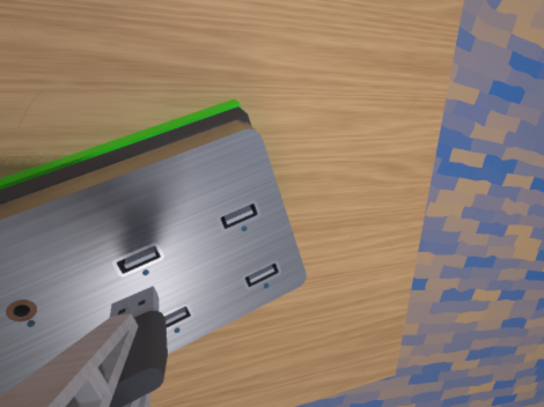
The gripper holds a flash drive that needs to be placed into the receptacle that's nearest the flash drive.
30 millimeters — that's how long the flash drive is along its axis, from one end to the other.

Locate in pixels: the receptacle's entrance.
(138, 259)

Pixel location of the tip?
(135, 299)

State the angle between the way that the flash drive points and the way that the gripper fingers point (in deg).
22.8°

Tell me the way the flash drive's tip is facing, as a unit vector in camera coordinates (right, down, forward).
[-0.38, -0.25, 0.89]

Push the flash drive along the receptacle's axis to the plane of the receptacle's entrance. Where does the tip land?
(138, 273)

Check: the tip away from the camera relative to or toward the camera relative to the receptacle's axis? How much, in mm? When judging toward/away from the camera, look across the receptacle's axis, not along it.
Away, 5 mm

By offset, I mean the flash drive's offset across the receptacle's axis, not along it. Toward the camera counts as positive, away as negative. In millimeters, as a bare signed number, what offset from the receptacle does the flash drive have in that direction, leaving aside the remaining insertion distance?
-5

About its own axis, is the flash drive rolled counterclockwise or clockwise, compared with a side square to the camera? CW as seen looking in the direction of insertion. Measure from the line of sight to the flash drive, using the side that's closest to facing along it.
Counterclockwise
